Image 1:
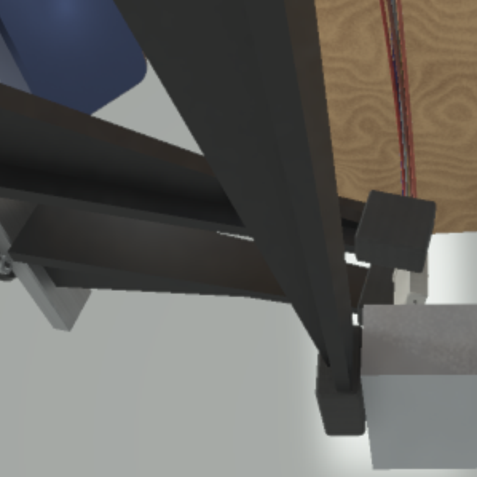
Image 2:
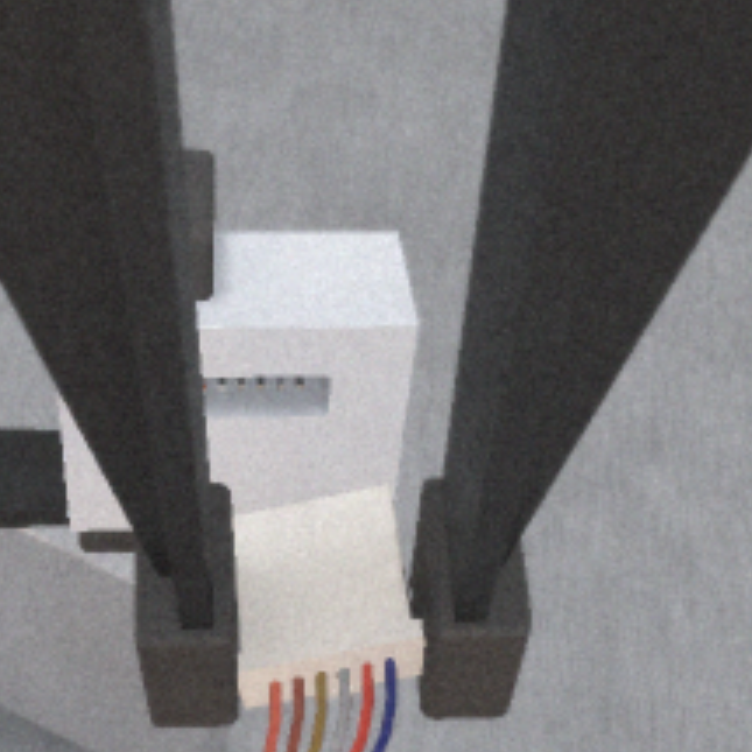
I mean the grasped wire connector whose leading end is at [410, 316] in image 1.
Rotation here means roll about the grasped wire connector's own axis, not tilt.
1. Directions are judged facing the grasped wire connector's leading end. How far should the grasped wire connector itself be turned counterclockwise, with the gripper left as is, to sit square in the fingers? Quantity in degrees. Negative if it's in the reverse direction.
12
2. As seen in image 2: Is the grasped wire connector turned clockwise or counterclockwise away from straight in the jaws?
counterclockwise
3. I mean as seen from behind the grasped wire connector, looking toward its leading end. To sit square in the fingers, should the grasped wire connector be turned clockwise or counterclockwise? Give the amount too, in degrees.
clockwise, 12°
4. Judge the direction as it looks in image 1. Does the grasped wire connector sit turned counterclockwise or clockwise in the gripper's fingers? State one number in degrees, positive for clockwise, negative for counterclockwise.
12
